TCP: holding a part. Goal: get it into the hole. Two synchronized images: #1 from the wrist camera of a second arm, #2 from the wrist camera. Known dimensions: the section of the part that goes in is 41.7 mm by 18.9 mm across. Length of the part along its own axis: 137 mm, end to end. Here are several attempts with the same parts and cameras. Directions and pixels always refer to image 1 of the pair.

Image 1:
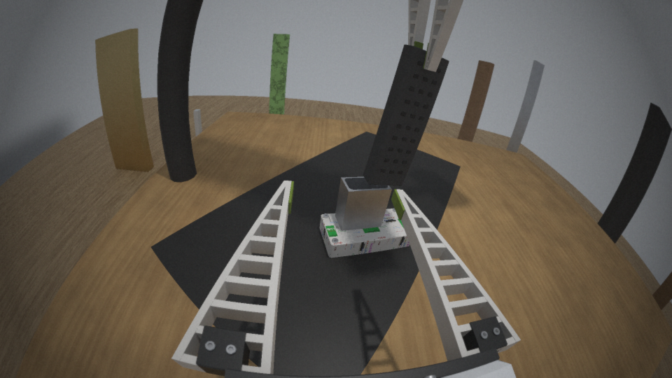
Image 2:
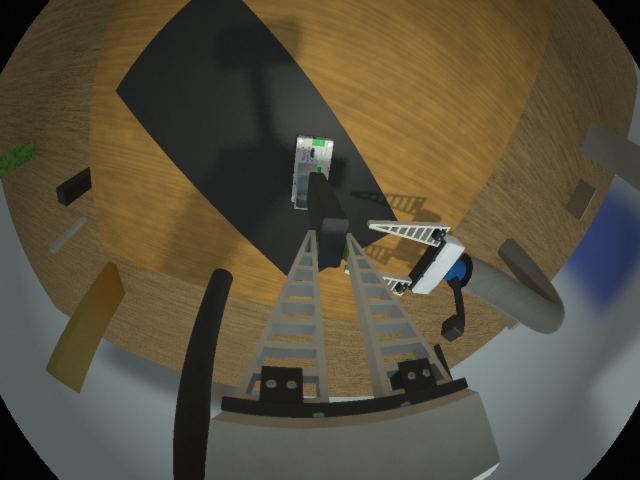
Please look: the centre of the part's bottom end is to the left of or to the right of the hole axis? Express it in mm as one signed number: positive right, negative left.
16.2
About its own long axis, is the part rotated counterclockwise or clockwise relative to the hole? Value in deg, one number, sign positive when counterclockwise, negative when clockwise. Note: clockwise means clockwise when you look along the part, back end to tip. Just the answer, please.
0
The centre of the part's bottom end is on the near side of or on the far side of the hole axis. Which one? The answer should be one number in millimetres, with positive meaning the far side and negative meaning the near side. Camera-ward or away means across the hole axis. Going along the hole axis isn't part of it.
-3.3
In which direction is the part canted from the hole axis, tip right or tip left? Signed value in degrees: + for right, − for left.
-6
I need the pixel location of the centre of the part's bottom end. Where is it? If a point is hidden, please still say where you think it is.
(382, 180)

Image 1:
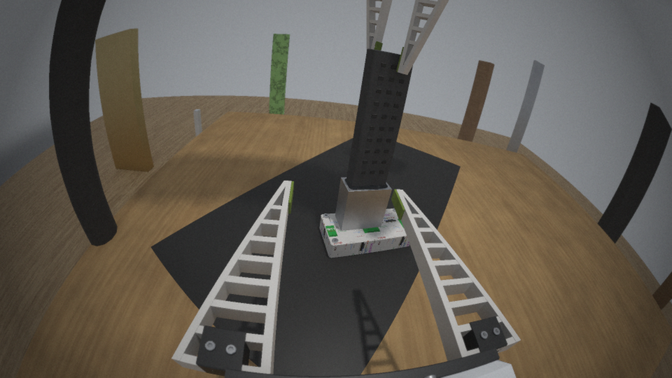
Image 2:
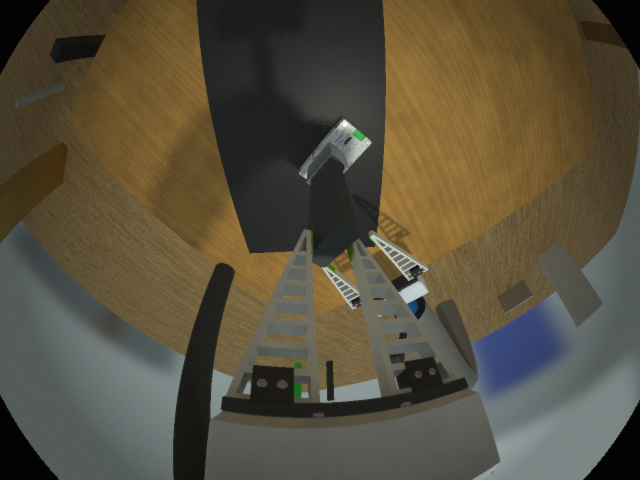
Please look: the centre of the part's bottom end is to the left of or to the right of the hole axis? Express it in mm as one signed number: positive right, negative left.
-0.8
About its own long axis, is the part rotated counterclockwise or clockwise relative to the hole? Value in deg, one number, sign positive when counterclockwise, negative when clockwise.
0
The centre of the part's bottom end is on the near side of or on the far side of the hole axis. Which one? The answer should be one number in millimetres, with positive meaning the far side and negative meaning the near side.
1.7
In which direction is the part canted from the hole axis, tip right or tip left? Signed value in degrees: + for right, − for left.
0
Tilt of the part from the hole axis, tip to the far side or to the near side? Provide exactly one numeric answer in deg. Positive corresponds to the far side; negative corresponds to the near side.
0
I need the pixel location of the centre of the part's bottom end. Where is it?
(366, 181)

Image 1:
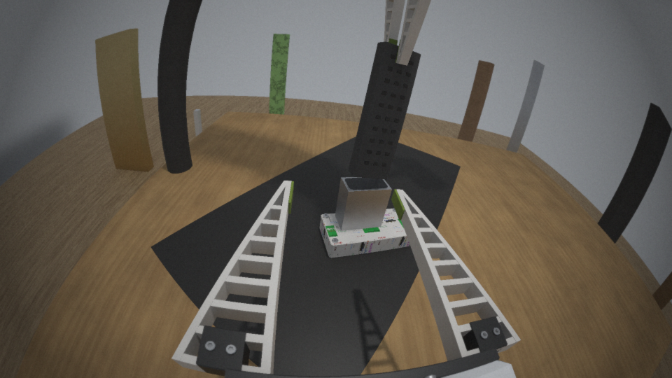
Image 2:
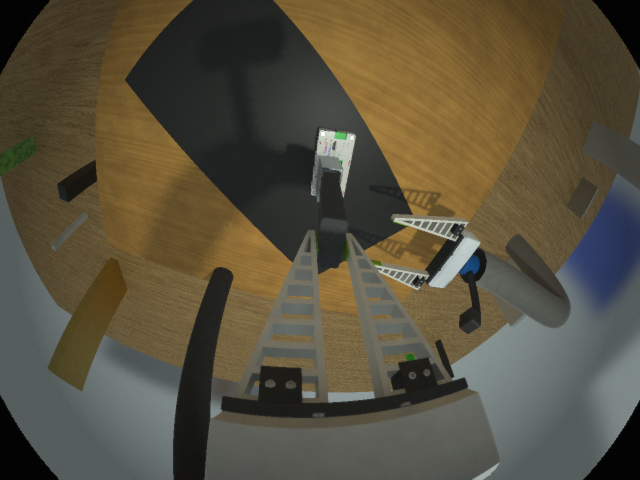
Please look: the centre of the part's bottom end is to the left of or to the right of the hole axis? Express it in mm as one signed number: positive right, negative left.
-0.5
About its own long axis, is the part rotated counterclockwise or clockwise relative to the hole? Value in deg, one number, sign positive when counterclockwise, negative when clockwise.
0
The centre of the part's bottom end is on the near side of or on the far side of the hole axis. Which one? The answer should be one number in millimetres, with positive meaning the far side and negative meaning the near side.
2.8
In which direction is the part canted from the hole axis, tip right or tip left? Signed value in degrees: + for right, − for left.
-3
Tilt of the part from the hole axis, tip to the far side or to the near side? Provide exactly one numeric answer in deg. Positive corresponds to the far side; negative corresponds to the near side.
-8
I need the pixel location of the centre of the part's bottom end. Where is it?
(367, 174)

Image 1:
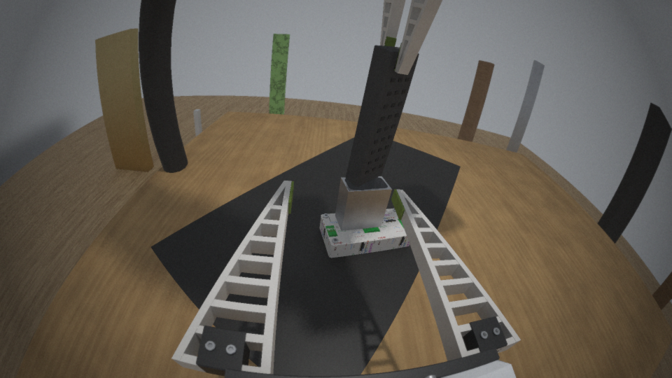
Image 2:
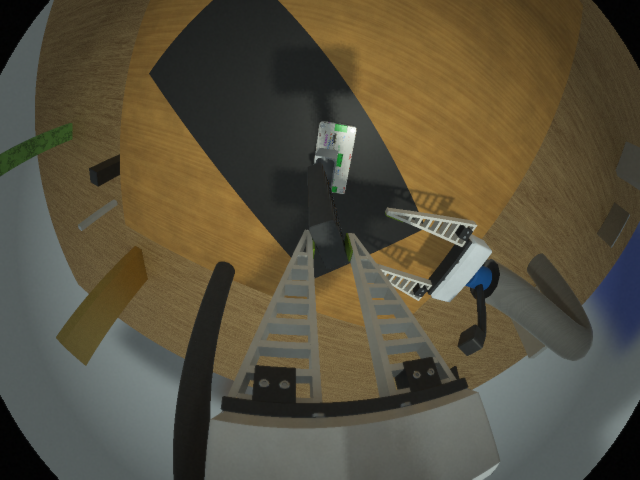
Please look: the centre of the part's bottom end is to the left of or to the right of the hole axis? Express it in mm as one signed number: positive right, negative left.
-4.1
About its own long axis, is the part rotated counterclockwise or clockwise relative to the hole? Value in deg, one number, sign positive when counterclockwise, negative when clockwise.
26
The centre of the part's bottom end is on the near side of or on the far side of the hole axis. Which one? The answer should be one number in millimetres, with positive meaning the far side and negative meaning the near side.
1.7
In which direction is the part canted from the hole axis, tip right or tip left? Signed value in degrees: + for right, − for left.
-3
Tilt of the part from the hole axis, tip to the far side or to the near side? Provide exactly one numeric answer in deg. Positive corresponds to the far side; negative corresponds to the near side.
9
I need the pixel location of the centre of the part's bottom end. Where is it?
(364, 176)
